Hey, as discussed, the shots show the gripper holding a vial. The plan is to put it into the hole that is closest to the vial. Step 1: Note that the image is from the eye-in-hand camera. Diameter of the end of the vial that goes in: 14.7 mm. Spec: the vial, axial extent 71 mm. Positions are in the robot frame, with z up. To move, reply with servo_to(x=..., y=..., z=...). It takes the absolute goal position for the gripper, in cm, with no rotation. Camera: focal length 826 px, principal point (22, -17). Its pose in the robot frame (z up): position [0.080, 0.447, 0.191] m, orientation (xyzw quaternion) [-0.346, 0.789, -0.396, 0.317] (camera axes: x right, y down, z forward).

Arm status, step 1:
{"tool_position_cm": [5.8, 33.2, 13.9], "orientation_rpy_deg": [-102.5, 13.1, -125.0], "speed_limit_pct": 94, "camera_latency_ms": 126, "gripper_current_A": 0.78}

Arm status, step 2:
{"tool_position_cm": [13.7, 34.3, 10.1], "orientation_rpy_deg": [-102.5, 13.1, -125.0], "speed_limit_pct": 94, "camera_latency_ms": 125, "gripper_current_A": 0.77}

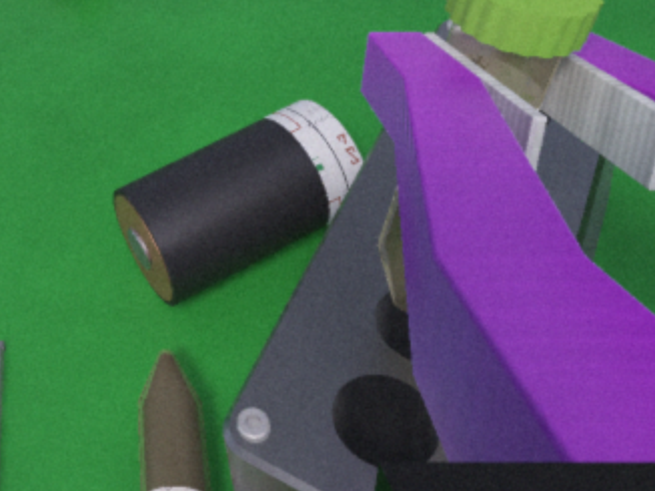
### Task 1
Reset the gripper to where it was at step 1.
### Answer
servo_to(x=5.8, y=33.2, z=13.9)
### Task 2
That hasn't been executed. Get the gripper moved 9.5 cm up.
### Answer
servo_to(x=13.7, y=34.3, z=19.6)
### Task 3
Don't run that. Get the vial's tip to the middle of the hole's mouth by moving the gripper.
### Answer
servo_to(x=13.3, y=34.3, z=9.9)
